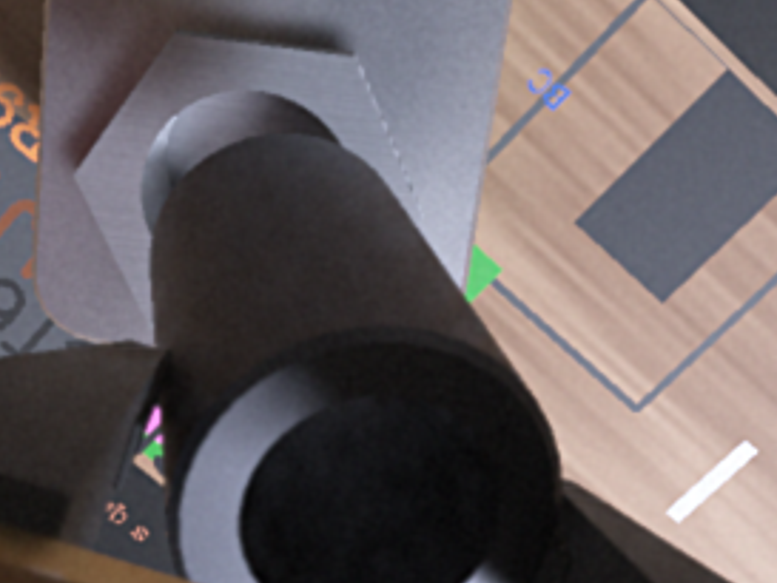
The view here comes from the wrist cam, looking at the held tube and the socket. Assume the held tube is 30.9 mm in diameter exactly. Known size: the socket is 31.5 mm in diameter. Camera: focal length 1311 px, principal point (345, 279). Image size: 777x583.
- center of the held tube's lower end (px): (281, 260)
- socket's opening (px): (248, 197)
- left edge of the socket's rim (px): (141, 196)
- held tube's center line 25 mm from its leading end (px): (309, 342)
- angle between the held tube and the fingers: 11 degrees
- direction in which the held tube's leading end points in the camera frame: [-0.16, -0.34, 0.93]
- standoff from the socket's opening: 37.1 mm
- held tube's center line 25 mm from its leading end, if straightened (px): (263, 333)
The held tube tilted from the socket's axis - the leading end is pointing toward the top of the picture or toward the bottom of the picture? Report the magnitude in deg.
2 degrees up
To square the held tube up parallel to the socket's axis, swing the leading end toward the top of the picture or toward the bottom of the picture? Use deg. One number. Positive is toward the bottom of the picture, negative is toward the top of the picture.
2
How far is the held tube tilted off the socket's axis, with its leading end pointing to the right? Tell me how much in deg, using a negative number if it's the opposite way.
-11
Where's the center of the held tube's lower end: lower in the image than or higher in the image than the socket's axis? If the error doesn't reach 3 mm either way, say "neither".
neither
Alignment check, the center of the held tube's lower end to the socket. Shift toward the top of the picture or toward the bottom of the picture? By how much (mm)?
1.9 mm down
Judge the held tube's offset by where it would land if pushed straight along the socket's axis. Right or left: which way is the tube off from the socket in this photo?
It's off to the right.
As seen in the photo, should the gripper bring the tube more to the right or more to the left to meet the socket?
It should bring it more to the left.
